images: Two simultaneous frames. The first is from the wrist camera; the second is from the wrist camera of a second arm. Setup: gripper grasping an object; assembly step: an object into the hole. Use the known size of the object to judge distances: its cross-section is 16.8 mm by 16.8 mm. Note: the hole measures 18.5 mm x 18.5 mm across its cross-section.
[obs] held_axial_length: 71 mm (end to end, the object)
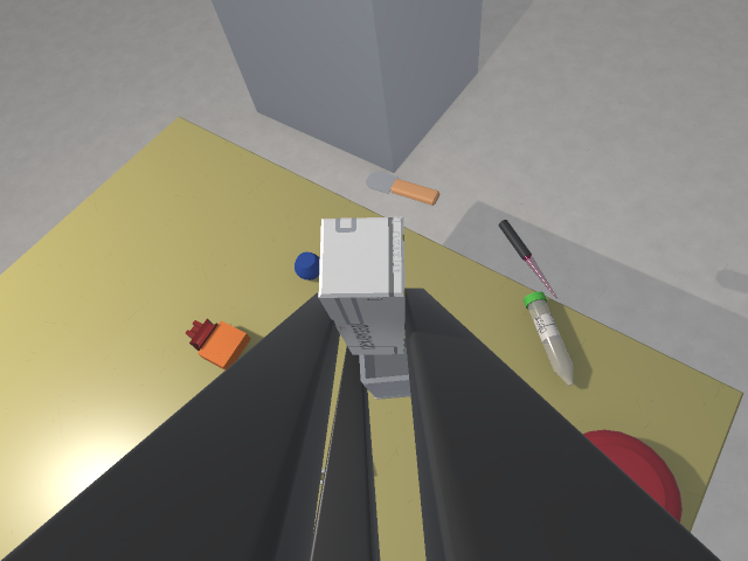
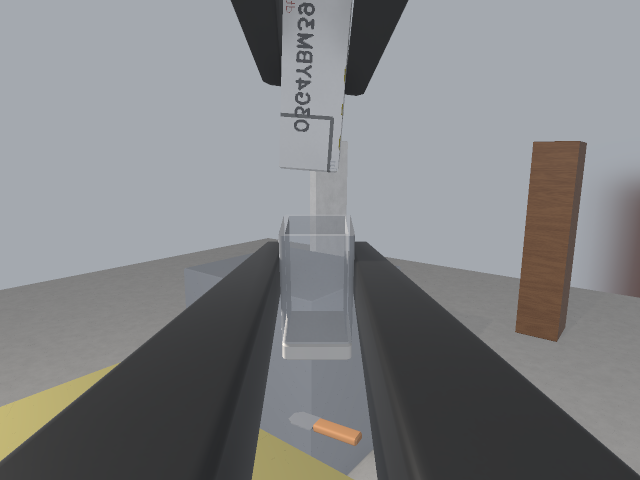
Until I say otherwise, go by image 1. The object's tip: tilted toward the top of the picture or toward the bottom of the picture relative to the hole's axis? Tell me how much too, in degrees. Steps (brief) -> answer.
Tip at (378, 329)
50 mm back along its center line: (368, 286)
If it were straight, that would be at (354, 274)
The difference has a component of 11.8 px toward the bottom of the picture
At about 3.92 px/mm, that's 11.8 / 3.92 = 3.0 mm
Its tail end leans asin(3.0 / 50) = 3° that way, so its tip points toward the top of the picture
=> 3 degrees up

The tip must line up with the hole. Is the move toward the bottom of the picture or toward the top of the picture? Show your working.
Tip at (378, 329), hole at (389, 350)
Gap along the axis ≈ 18.0 mm
Pushed straight in, it lands at (383, 342)
Its miss has a component of 8.5 px toward the top of the picture
Scale that way ≈ 2.7 px/mm
Offset = 8.5 / 2.7 = 3.1 mm
=> Down

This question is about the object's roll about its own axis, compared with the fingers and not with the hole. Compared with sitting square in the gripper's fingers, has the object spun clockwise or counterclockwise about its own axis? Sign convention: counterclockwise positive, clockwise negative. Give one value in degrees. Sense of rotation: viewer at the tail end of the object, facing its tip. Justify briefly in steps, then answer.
Across its tip, its midline runs from (355, 329) to (401, 329)
Square in the fingers, that would run from (355, 329) to (401, 329)
So it's rolled about 0°
=> 0

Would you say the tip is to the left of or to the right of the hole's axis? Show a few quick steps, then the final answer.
Tip at (378, 329), hole at (389, 350)
Gap along the axis ≈ 18.0 mm
Pushed straight in, it lands at (383, 342)
Its miss has a component of 5.4 px left
Scale that way ≈ 2.74 px/mm
Offset = 5.4 / 2.74 = 2.0 mm
=> Left

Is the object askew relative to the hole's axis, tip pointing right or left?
Left

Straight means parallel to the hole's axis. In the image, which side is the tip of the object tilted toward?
Left

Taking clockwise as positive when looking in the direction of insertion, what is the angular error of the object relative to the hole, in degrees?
4°

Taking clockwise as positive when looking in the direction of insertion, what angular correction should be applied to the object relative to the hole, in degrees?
-4°
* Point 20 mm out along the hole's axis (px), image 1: (383, 337)
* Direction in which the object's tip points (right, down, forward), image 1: [0.05, 0.30, 0.95]
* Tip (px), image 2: (311, 164)
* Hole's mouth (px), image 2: (316, 224)
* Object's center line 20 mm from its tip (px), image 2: (314, 95)
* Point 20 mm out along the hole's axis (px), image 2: (316, 159)
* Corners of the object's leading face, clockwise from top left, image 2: (289, 157), (337, 160), (335, 172), (281, 168)
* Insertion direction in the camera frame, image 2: [0.00, 0.94, 0.34]
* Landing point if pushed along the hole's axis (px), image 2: (311, 221)
